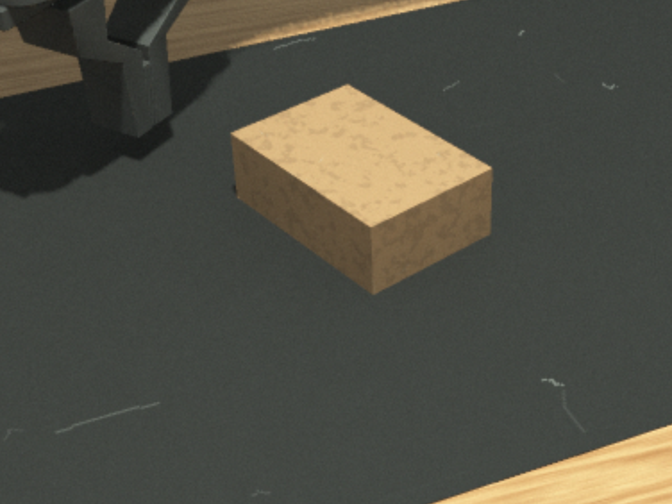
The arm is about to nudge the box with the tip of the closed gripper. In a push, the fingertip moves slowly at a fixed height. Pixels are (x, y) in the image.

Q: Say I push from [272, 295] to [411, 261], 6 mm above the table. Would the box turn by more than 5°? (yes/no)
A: yes
